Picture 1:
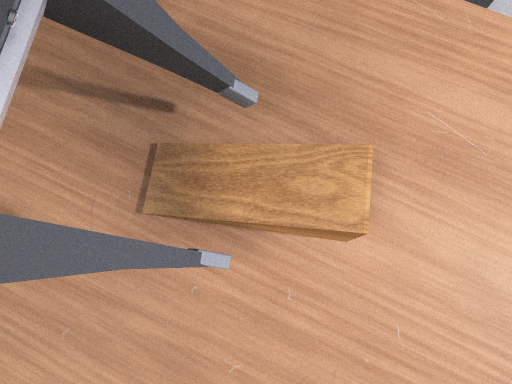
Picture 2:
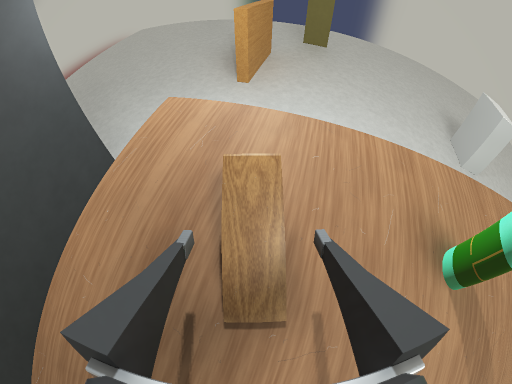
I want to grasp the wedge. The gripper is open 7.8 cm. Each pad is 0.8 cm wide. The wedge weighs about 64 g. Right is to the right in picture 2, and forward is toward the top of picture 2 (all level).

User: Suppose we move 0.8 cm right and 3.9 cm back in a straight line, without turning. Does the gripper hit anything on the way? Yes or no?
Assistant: No
